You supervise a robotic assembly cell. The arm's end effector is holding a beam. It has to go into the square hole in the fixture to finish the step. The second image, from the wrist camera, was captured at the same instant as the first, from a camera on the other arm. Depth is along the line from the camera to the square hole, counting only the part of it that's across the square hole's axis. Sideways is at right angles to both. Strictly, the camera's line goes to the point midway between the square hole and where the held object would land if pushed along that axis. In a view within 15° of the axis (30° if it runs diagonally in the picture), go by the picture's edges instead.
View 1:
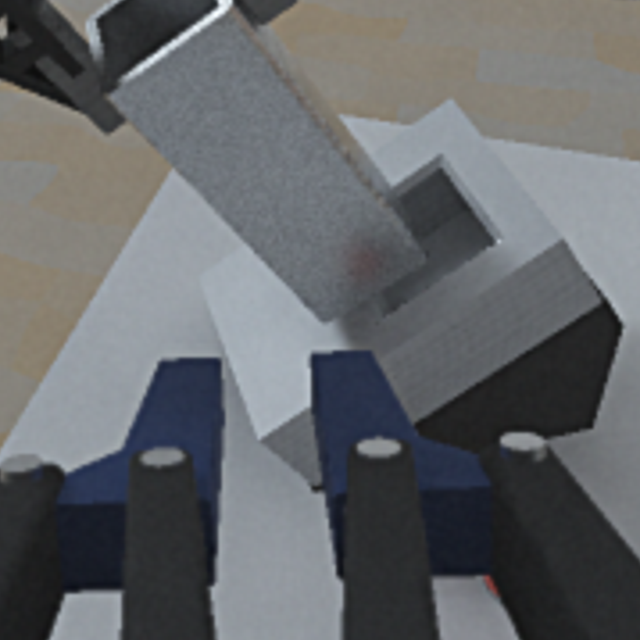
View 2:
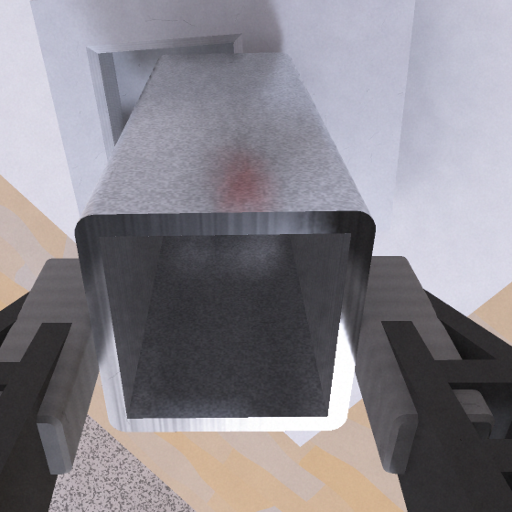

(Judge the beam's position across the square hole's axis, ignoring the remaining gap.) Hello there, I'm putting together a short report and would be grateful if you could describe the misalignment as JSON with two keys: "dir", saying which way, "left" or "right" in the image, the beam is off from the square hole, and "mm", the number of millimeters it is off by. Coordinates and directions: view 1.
{"dir": "left", "mm": 12.6}
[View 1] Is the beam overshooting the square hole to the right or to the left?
left
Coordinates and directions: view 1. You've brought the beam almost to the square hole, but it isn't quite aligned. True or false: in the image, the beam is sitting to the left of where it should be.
True
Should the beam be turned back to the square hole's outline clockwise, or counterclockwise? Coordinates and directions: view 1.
counterclockwise
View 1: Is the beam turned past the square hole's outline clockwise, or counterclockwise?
clockwise
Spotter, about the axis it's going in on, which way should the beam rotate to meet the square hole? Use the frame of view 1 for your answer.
Counterclockwise
